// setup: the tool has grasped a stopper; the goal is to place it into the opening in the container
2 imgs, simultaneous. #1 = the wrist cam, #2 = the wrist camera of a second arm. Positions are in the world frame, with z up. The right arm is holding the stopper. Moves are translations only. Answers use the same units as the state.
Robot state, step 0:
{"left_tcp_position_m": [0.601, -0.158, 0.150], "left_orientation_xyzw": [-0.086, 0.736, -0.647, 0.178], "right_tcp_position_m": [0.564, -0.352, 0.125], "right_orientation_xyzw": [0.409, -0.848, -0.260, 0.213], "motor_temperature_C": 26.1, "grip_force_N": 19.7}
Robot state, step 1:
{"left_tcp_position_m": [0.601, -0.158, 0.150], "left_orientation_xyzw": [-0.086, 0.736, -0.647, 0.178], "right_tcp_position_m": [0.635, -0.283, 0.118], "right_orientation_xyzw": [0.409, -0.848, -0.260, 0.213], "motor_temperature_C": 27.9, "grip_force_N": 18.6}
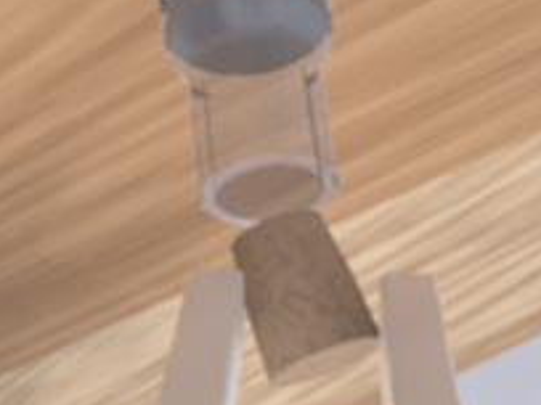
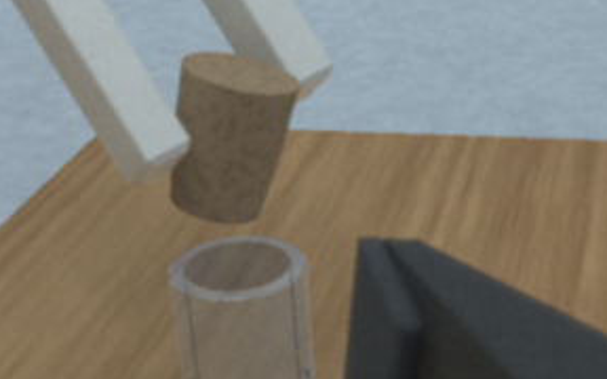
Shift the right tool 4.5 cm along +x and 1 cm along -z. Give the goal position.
[0.680, -0.283, 0.108]
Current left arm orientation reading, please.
[-0.086, 0.736, -0.647, 0.178]
